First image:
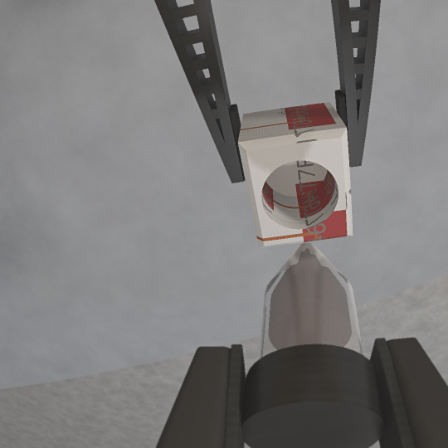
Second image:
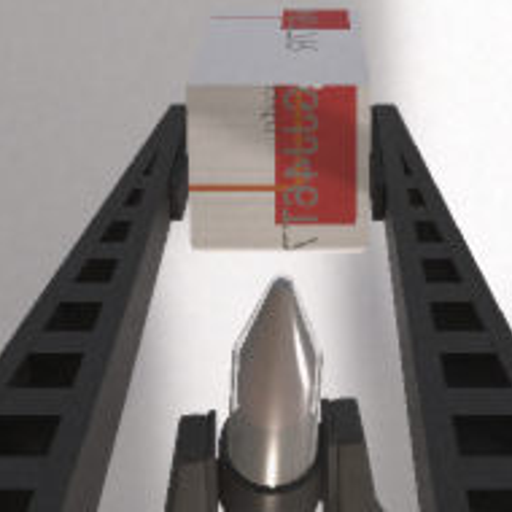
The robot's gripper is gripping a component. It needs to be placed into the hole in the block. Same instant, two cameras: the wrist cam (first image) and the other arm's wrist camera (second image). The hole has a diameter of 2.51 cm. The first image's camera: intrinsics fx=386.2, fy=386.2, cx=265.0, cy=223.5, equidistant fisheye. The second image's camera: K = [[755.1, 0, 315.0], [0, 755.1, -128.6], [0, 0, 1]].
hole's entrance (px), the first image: (300, 196)
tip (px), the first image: (306, 250)
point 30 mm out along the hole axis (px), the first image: (309, 250)
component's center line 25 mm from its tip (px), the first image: (309, 316)
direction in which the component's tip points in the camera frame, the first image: [0.06, -0.55, 0.83]
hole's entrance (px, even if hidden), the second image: (283, 196)
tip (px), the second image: (282, 281)
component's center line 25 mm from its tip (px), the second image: (276, 376)
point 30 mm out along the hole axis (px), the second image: (284, 319)
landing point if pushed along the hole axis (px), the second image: (281, 185)
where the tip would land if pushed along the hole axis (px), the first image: (299, 208)

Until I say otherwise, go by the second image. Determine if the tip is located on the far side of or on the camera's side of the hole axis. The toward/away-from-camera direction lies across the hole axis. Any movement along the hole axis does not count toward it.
far side

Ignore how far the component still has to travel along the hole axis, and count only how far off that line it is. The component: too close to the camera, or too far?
Too far

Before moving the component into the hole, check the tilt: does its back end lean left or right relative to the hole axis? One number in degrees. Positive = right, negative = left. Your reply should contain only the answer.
-4

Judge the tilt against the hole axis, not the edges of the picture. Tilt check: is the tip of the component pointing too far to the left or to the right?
right

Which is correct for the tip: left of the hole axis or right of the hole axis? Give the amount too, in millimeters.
0.4 mm left

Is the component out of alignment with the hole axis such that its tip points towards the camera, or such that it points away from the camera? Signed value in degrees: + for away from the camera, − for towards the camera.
-1

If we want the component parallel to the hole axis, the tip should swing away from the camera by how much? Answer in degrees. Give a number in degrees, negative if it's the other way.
1
